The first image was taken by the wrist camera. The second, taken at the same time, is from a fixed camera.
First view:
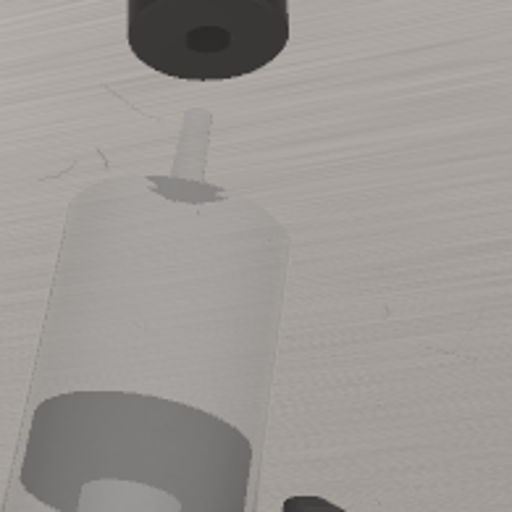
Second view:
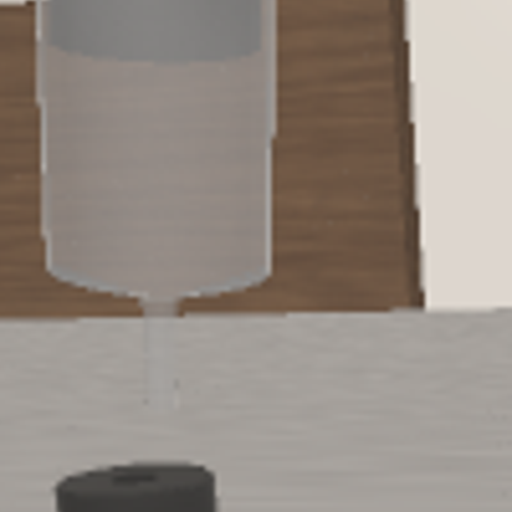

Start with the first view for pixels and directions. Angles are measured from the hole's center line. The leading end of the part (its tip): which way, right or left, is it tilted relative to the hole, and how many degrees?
Right, 9°
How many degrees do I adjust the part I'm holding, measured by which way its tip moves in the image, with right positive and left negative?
-9°
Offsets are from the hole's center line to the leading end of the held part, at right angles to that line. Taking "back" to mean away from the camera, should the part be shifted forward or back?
forward
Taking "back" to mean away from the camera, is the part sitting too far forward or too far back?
too far back
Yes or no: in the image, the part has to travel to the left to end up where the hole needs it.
No
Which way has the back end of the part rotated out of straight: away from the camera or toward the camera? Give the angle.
Toward the camera, 3°
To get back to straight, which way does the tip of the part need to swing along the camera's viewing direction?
Toward the camera
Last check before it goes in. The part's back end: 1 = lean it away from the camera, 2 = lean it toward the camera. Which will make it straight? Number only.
1
